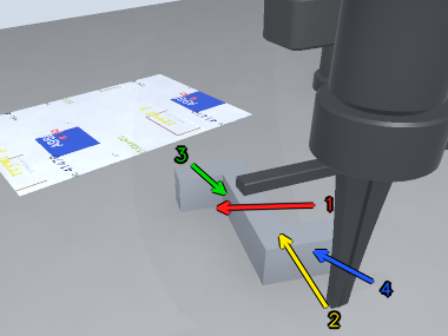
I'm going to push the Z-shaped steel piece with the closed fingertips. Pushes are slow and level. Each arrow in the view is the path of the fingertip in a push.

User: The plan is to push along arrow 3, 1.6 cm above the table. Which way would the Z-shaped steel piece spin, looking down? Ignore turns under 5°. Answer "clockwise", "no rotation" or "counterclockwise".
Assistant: no rotation
